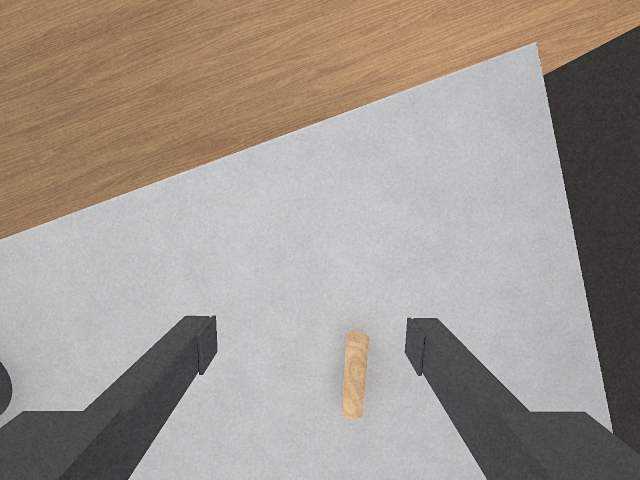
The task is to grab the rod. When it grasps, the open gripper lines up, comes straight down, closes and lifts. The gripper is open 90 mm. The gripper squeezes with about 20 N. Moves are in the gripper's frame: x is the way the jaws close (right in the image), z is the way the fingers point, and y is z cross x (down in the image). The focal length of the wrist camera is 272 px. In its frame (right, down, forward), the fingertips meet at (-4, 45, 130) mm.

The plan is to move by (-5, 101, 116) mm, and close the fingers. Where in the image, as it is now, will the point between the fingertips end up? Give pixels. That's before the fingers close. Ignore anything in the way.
(306, 371)

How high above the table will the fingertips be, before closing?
6 mm

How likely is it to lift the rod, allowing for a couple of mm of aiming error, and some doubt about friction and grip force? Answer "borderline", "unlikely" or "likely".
unlikely
